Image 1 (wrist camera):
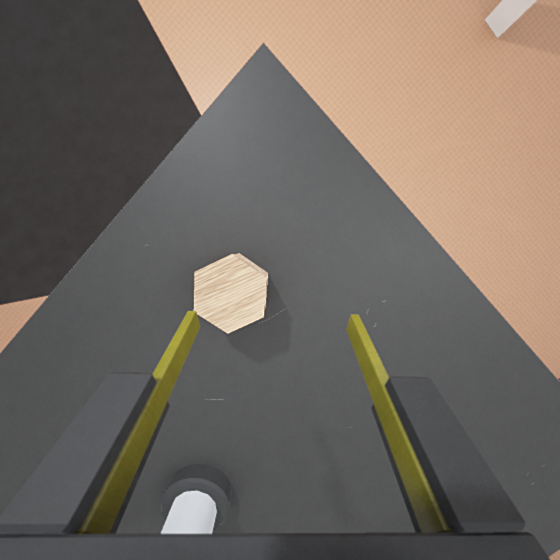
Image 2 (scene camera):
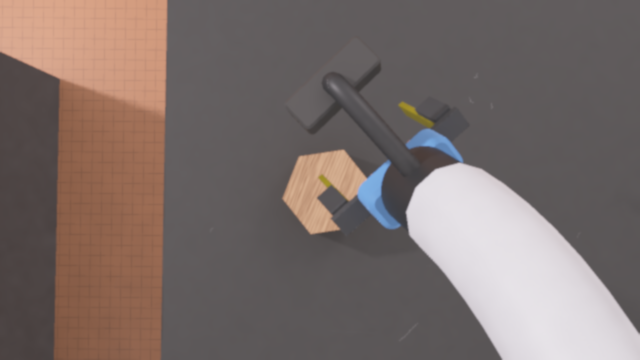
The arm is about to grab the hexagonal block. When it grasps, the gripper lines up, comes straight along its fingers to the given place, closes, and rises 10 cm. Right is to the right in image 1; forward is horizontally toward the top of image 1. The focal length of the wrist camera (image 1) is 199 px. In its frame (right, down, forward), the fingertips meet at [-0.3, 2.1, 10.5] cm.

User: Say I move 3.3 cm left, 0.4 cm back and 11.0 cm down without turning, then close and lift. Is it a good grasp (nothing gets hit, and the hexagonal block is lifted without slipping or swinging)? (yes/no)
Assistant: no

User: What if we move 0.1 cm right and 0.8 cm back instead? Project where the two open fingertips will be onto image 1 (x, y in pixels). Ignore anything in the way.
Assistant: [200, 332] and [348, 335]

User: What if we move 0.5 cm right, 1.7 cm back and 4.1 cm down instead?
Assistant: [228, 322] and [334, 324]

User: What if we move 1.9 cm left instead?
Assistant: [162, 318] and [312, 322]

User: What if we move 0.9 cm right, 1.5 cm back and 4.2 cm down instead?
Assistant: [233, 319] and [338, 321]
